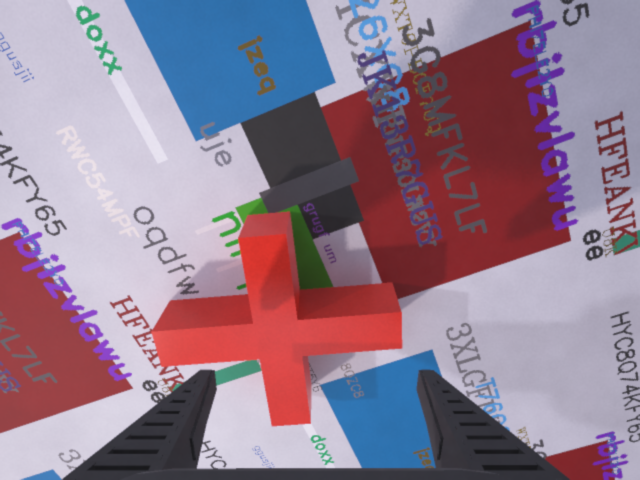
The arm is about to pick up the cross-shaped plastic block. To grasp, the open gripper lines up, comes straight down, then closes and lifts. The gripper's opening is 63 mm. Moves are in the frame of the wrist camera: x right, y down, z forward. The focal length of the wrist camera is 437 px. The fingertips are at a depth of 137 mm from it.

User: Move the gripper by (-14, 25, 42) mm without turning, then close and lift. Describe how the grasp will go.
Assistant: It's held firmly, and lifts cleanly.
